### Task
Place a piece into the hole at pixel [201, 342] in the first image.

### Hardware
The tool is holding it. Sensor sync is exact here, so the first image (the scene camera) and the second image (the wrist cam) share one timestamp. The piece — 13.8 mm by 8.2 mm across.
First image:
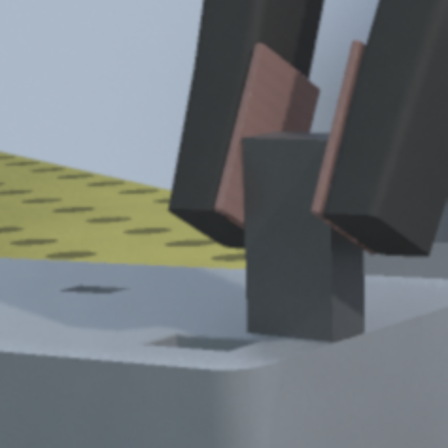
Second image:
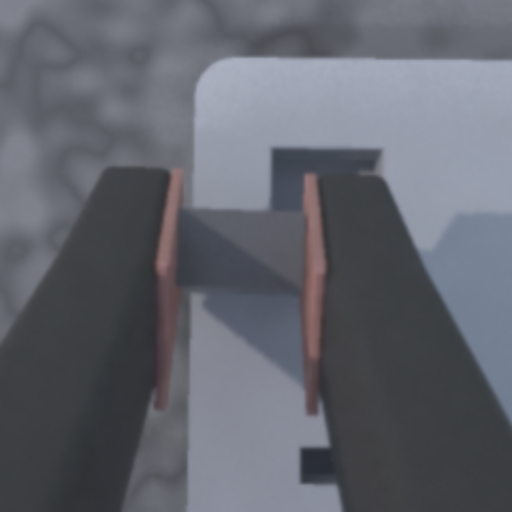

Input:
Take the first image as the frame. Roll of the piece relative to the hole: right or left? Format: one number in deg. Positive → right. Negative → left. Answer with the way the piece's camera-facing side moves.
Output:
-1.4
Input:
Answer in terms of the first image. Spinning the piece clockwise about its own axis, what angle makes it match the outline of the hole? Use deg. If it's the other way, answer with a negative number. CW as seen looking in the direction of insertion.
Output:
-1.4
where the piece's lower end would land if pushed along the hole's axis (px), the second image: (245, 261)
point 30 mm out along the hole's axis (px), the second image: (345, 154)
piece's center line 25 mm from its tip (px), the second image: (240, 249)
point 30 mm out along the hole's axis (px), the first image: (190, 129)
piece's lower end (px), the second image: (245, 261)
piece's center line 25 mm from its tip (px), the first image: (302, 155)
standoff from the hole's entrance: 0.3 mm
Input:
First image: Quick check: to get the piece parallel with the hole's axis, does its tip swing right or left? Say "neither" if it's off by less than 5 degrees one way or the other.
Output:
neither
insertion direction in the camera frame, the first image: [0.07, 0.99, 0.13]
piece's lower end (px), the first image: (305, 332)
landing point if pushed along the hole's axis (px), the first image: (305, 335)
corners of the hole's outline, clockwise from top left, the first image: (139, 344), (176, 333), (263, 340), (227, 351)
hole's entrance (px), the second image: (327, 183)
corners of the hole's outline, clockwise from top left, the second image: (271, 148), (383, 149), (383, 218), (271, 217)
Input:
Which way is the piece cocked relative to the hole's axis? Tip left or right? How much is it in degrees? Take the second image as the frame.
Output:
right, 1.4 degrees
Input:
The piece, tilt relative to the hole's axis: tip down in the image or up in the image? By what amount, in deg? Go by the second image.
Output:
down, 0.1 degrees
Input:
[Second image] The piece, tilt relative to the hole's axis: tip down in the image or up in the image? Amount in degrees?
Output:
down, 0.1 degrees
